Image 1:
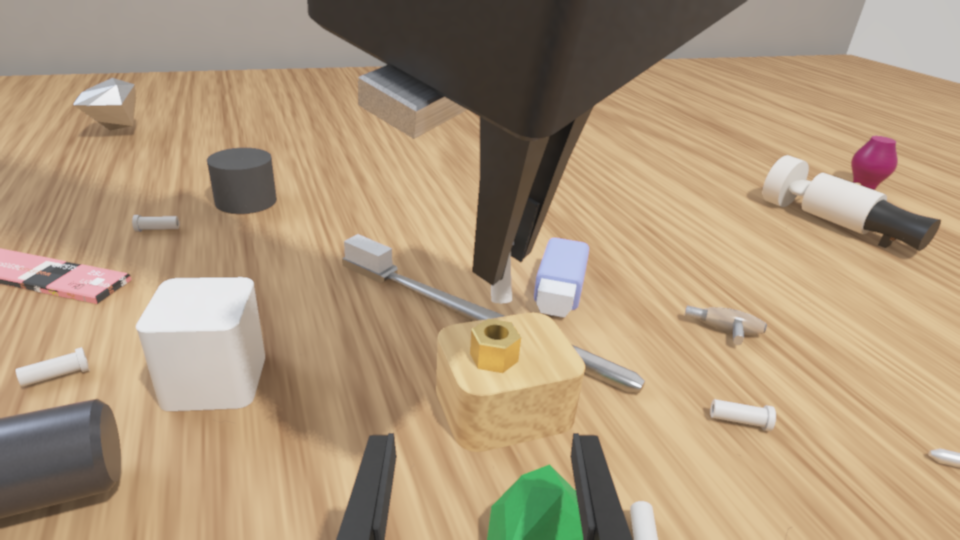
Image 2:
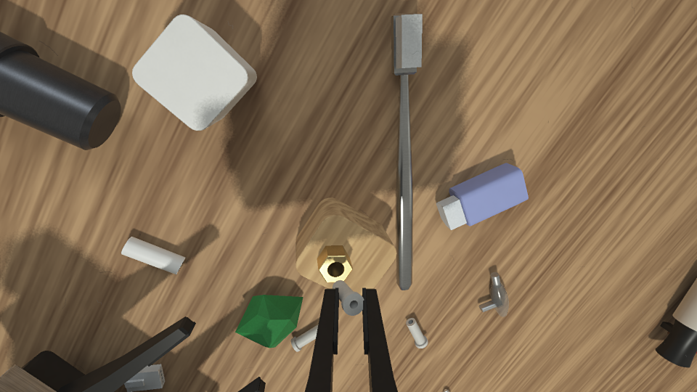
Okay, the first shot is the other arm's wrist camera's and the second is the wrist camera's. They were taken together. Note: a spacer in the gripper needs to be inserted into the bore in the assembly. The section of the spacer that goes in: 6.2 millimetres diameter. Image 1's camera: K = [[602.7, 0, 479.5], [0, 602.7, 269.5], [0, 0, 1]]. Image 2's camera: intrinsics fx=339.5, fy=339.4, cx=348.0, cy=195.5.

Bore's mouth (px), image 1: (496, 332)
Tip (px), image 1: (501, 300)
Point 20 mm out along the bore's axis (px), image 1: (501, 278)
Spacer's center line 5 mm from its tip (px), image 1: (501, 284)
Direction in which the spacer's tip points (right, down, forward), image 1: [0.04, 0.96, 0.26]
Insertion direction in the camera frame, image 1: [-0.06, 0.85, 0.52]
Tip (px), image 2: (339, 287)
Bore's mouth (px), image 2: (335, 269)
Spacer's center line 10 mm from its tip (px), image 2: (346, 295)
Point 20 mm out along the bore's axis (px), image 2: (341, 296)
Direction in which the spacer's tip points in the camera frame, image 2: [-0.30, -0.07, 0.95]
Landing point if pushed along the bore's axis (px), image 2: (336, 271)
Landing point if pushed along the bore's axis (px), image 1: (498, 333)

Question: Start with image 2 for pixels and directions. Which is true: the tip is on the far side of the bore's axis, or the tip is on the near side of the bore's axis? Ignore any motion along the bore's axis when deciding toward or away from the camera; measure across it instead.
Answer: Far side

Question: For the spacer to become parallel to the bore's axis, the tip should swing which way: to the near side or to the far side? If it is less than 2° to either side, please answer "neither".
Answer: Near side

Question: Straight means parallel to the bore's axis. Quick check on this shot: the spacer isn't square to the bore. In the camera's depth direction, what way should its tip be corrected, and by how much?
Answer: Toward the camera, 13°

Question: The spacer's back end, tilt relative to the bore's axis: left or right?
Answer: Right

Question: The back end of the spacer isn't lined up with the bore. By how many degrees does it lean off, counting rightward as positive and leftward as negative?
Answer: +11°
